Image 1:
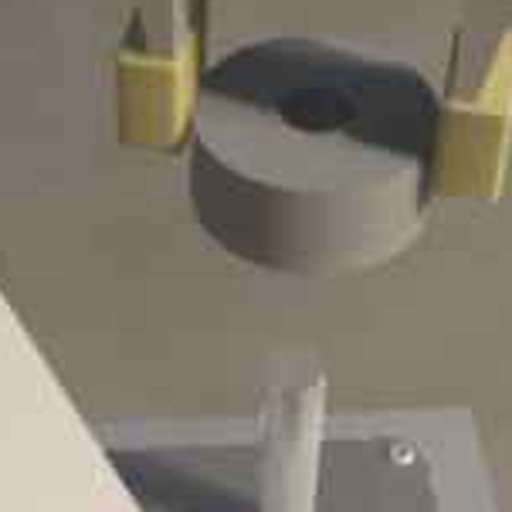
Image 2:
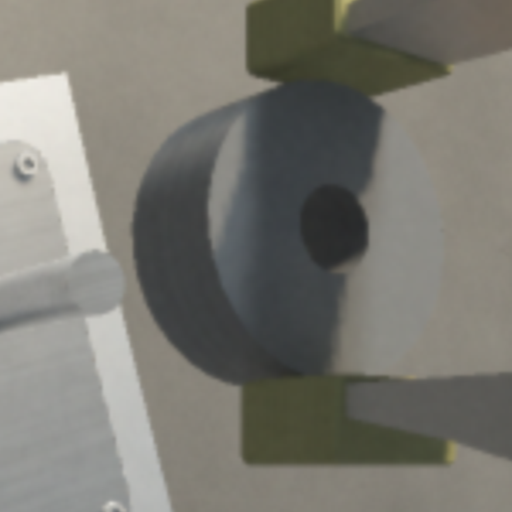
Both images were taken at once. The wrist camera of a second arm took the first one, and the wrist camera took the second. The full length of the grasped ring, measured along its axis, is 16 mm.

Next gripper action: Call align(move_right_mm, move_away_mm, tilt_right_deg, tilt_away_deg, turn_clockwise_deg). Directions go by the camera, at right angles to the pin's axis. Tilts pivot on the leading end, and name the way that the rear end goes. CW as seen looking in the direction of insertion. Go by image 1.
align(0.0, 0.2, 0, 0, 0)
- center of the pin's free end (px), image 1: (296, 367)
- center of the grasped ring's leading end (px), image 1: (309, 193)
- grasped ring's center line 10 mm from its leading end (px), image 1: (312, 143)
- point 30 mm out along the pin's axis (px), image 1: (305, 237)
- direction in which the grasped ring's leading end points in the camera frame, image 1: [0.02, 0.72, 0.69]
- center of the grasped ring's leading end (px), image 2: (252, 246)
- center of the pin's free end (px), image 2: (96, 282)
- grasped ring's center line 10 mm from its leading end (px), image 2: (301, 236)
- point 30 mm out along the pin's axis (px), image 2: (208, 256)
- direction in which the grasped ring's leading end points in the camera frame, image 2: [-0.66, -0.01, 0.76]
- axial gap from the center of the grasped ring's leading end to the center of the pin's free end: 39.4 mm
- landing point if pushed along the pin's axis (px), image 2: (97, 282)
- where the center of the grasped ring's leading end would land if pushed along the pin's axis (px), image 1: (295, 367)
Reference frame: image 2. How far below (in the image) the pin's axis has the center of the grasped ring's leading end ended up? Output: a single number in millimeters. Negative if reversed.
+0.1
